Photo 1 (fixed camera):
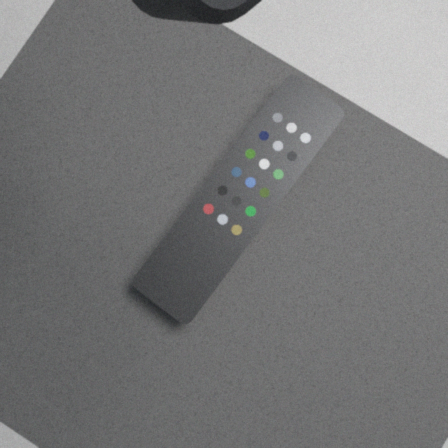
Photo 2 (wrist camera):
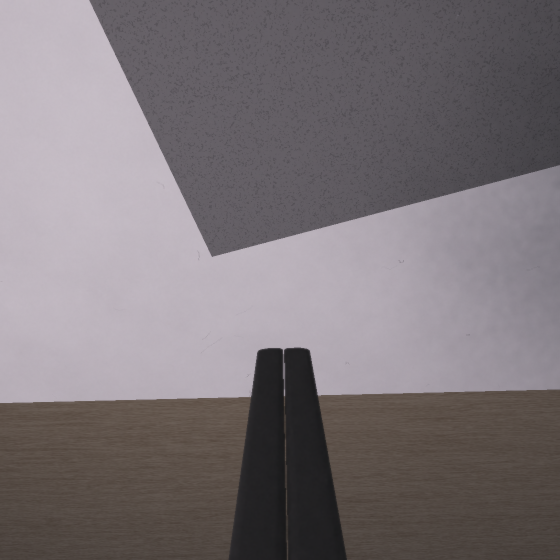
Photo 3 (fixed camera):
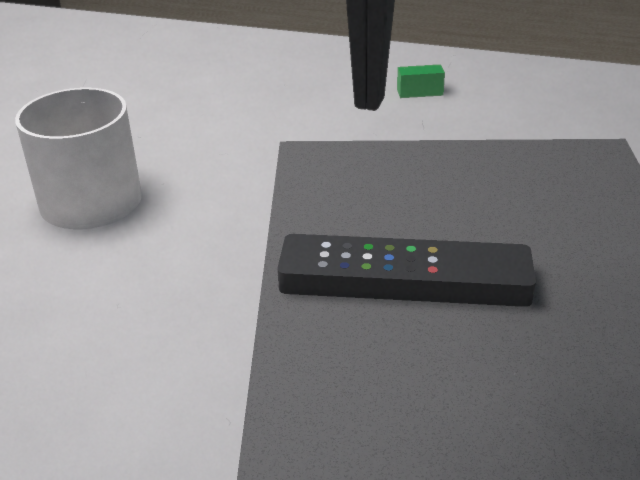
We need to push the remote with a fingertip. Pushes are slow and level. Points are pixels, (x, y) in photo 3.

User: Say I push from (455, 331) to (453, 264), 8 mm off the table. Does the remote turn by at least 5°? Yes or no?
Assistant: Yes
